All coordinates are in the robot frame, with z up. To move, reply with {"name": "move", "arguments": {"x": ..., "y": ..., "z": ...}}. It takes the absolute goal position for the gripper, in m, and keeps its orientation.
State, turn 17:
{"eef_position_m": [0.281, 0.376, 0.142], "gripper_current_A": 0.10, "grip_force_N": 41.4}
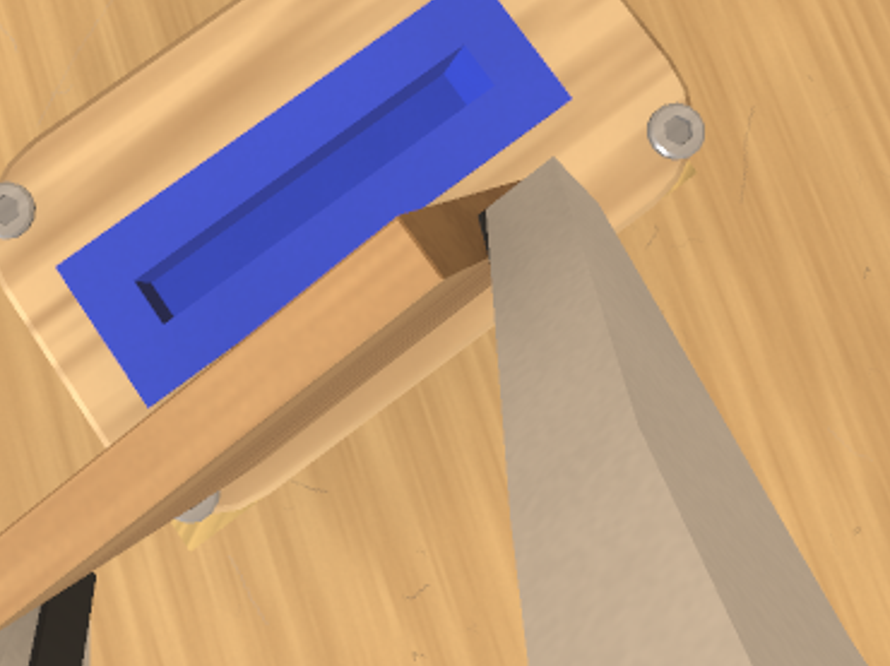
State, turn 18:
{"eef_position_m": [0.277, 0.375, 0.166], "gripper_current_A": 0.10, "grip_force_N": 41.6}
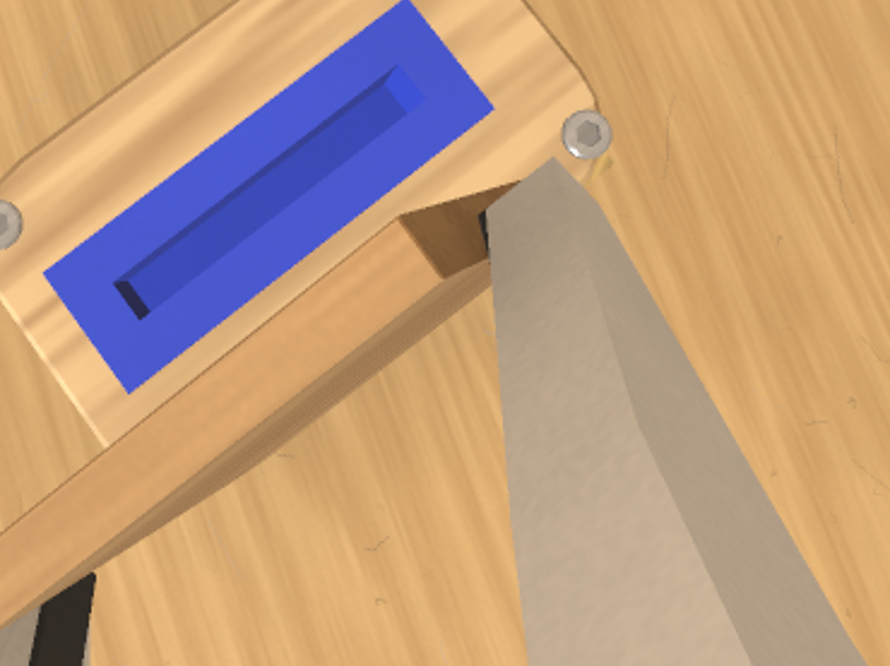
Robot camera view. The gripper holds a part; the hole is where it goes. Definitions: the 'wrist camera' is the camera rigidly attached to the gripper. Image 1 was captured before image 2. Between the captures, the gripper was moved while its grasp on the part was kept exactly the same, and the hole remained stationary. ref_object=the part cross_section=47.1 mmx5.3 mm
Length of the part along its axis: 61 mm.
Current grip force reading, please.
41.6 N
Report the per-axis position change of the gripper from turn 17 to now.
[-0.004, -0.001, 0.024]
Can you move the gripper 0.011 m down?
{"name": "move", "arguments": {"x": 0.277, "y": 0.375, "z": 0.155}}
